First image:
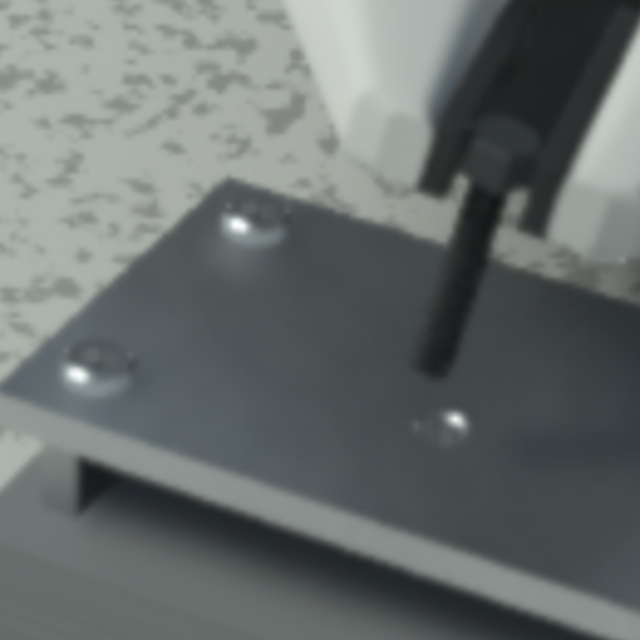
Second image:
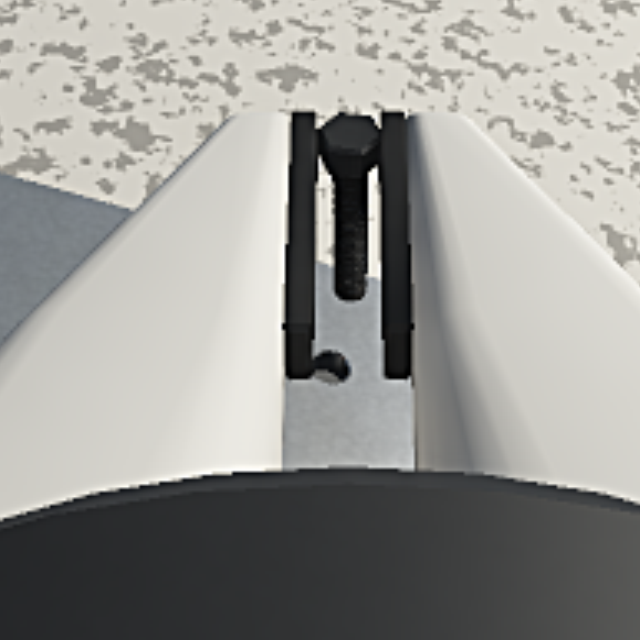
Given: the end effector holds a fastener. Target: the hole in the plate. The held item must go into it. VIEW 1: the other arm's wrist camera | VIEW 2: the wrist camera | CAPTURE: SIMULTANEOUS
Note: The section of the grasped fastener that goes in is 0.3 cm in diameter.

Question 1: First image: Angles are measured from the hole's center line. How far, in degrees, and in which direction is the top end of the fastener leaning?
12° to the right

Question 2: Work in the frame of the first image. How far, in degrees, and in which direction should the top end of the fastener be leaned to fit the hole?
12° to the left

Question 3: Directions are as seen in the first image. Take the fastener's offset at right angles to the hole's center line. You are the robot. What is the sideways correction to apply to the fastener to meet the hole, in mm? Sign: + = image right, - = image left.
+1.0 mm

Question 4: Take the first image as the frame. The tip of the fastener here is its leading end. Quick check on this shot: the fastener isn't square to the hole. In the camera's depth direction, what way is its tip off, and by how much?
Away from the camera, 2°

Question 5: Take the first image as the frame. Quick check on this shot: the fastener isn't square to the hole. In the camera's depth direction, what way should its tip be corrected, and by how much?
Toward the camera, 2°

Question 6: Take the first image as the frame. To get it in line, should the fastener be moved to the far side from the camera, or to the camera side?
To the far side from the camera, 2.9 mm.

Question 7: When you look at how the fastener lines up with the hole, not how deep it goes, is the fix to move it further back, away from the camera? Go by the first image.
Yes

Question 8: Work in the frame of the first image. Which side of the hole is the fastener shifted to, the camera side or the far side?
The camera side, 2.9 mm.
